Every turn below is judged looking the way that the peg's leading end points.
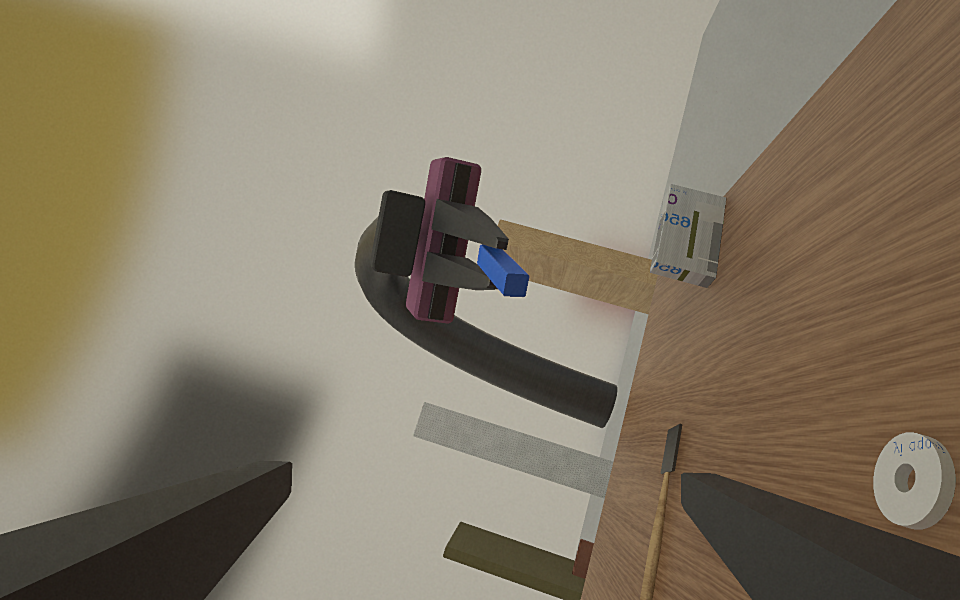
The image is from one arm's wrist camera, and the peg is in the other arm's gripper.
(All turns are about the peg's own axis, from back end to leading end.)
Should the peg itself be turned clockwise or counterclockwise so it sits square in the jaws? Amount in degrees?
6° counterclockwise

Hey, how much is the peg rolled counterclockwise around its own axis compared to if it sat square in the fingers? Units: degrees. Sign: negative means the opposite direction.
-6
